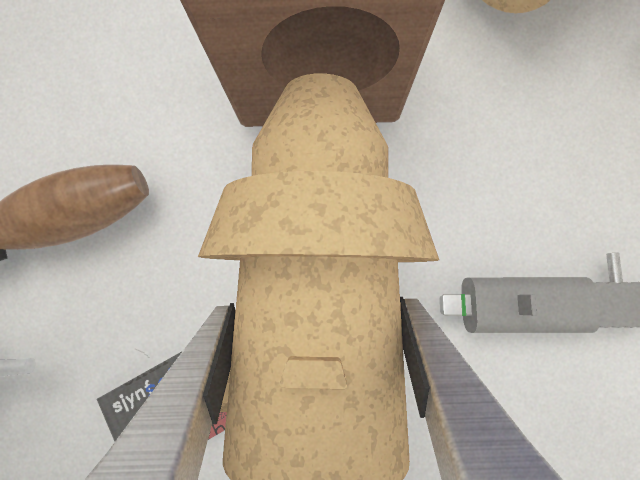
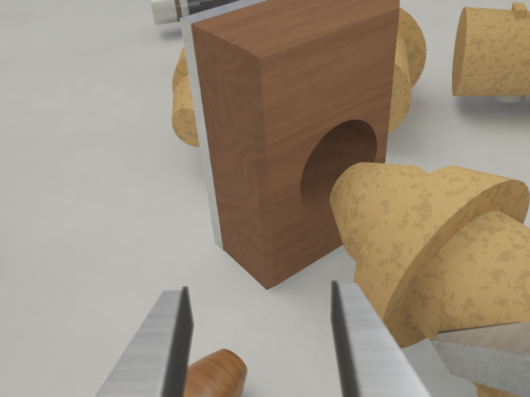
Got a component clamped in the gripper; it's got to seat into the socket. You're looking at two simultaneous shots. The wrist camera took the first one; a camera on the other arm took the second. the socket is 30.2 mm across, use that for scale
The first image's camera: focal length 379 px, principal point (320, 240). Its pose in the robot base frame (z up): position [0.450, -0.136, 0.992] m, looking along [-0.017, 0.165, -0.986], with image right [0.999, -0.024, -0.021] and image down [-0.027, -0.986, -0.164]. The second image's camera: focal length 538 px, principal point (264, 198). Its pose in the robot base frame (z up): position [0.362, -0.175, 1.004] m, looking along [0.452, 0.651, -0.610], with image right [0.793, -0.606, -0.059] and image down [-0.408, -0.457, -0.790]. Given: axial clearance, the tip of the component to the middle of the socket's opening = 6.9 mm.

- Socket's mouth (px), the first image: (330, 58)
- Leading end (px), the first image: (321, 92)
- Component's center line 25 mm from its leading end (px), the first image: (319, 202)
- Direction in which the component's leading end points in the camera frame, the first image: [0.01, -1.00, 0.08]
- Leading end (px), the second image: (351, 187)
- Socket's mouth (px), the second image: (340, 168)
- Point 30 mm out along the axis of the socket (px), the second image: (423, 219)
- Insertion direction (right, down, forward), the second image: [-0.61, -0.46, 0.65]
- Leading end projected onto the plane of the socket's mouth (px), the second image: (334, 176)
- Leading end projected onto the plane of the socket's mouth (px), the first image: (320, 63)
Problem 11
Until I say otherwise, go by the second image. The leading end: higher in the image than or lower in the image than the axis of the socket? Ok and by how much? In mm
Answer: 3 mm lower
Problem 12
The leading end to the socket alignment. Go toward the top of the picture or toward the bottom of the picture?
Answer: Up
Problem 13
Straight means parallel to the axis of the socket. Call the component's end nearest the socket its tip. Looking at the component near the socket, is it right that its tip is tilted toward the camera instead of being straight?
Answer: Yes
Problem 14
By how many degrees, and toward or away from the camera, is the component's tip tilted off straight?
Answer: 2 degrees, toward the camera.
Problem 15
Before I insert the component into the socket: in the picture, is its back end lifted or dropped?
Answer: Dropped
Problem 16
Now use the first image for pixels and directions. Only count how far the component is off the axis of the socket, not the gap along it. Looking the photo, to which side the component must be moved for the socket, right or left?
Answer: Right
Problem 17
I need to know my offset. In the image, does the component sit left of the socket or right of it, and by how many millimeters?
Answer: Left of it, 2 mm
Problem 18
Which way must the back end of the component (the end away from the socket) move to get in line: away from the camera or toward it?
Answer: Toward it
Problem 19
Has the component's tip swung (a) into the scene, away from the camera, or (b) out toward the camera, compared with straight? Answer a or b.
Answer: b
